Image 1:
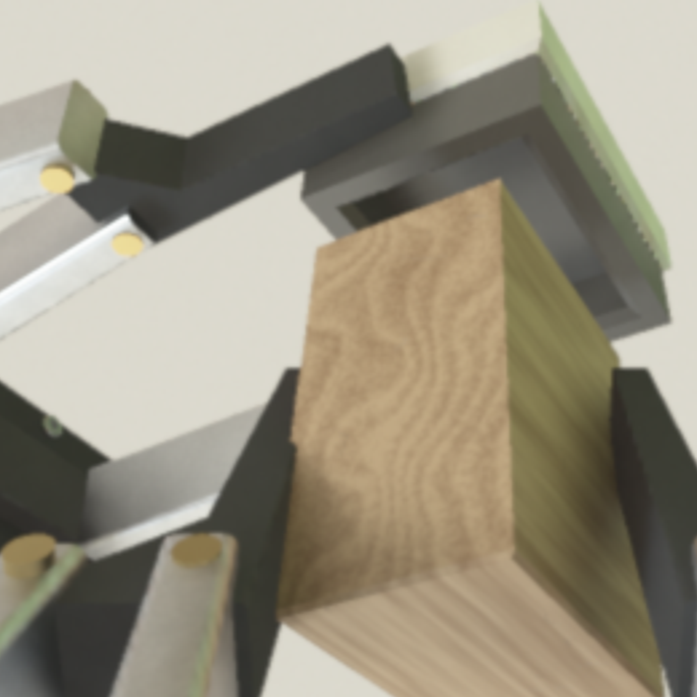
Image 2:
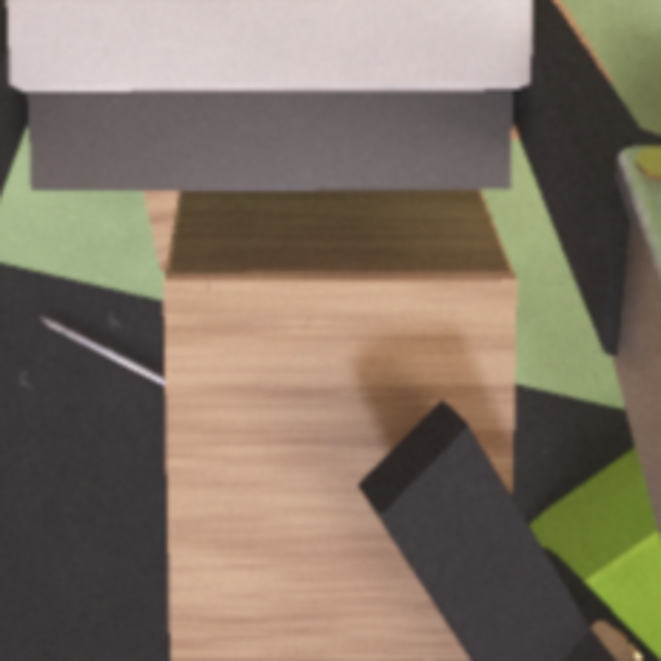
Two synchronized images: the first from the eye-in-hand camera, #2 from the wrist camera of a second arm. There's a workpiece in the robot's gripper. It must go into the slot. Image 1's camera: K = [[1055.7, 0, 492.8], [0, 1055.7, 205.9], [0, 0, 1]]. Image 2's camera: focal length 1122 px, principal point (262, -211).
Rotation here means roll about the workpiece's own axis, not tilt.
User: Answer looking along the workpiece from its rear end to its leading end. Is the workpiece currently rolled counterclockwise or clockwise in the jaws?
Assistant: Counterclockwise
